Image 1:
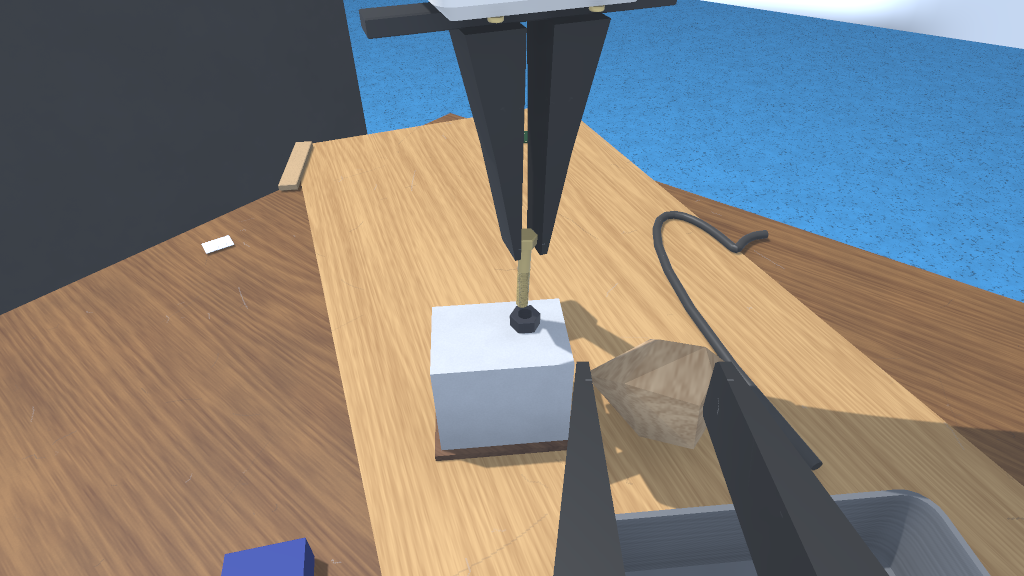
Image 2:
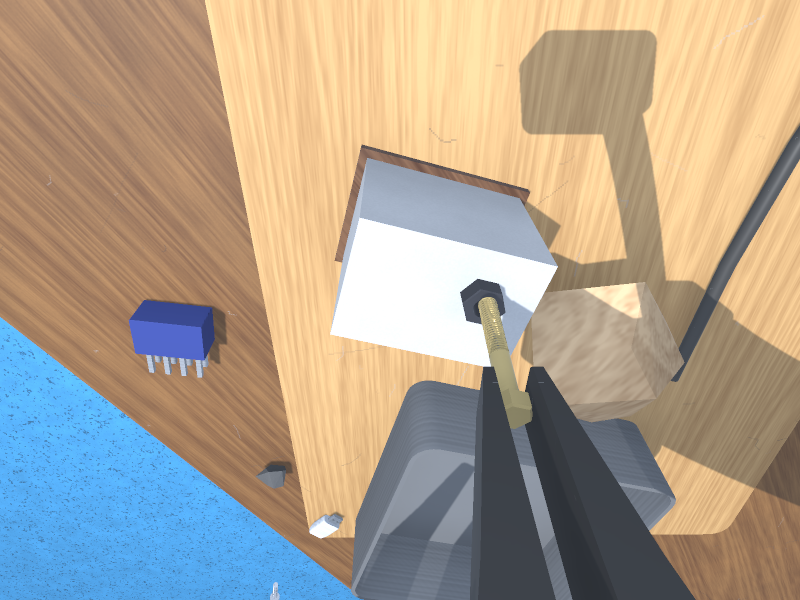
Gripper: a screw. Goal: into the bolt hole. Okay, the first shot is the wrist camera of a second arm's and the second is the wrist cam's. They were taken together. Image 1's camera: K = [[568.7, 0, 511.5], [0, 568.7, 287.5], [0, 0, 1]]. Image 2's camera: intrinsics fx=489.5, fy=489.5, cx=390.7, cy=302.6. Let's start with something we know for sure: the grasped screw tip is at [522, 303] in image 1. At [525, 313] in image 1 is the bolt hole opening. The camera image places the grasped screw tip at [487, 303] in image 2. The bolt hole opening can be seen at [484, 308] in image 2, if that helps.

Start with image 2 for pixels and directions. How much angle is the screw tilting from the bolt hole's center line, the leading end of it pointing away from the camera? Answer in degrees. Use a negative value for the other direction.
-6
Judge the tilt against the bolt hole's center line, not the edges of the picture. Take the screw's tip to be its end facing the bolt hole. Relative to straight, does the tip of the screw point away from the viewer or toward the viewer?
toward
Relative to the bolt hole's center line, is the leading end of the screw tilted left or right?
Right
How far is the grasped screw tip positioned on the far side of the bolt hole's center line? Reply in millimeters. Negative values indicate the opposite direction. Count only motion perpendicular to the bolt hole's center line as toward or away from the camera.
-3.9
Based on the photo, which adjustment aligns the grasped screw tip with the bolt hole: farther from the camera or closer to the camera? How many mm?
Farther, 3.9 mm
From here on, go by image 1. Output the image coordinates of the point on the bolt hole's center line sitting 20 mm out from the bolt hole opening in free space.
[525, 281]
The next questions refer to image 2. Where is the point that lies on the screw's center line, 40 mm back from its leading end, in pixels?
[510, 405]
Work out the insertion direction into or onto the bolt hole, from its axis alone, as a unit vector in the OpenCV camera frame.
[0.00, -0.56, 0.83]
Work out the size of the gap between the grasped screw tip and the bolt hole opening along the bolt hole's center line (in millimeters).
3.2 mm
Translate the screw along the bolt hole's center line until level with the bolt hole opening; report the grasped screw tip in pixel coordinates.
[485, 298]
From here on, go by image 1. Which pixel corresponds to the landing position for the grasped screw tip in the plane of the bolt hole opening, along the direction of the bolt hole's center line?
[522, 308]
